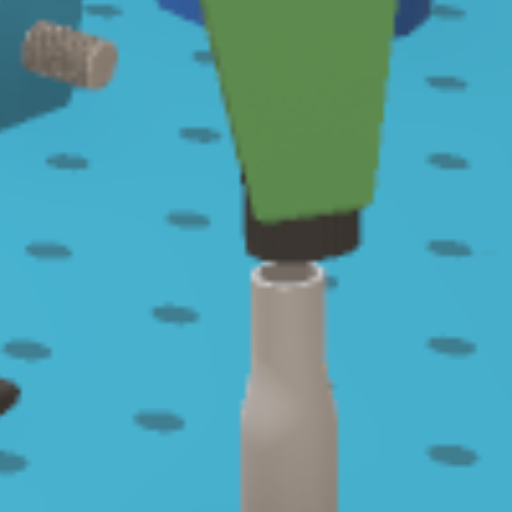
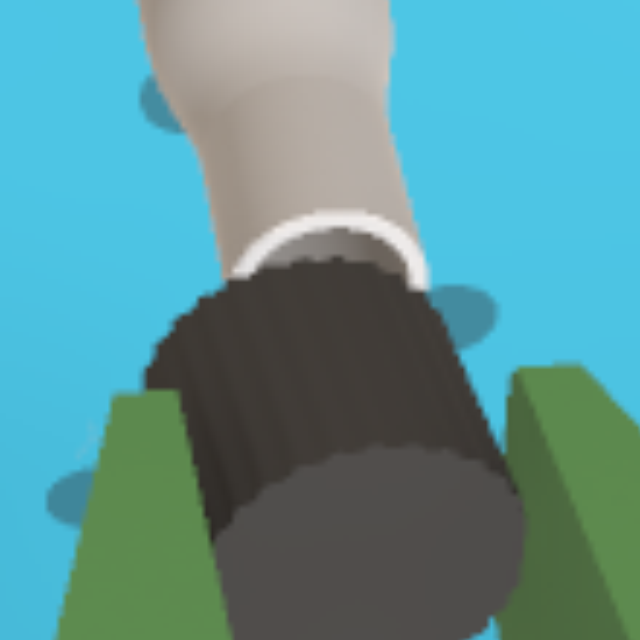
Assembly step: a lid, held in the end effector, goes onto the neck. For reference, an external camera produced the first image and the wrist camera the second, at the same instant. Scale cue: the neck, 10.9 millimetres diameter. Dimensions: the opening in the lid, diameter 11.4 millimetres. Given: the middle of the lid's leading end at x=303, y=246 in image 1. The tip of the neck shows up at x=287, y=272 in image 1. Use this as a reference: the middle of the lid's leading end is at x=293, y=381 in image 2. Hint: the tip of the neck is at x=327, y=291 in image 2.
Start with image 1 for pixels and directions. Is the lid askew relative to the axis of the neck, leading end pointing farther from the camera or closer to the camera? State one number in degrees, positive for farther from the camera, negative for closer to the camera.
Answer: -5

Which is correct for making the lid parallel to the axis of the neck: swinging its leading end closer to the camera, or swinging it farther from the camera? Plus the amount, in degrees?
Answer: 5 degrees farther

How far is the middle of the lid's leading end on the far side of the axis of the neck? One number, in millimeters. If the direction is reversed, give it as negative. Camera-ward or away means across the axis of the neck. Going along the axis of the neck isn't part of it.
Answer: -2.2

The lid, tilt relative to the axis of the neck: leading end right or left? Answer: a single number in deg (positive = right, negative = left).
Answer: 2
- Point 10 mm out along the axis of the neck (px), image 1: x=287, y=208
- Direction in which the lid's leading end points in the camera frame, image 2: [-0.10, -0.64, 0.76]
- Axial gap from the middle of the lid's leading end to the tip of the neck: 4.8 mm
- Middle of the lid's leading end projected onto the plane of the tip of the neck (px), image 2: x=281, y=322
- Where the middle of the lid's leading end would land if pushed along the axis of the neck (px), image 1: x=303, y=277

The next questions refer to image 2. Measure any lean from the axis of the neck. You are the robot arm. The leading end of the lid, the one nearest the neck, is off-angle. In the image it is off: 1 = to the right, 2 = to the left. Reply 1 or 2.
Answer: 2
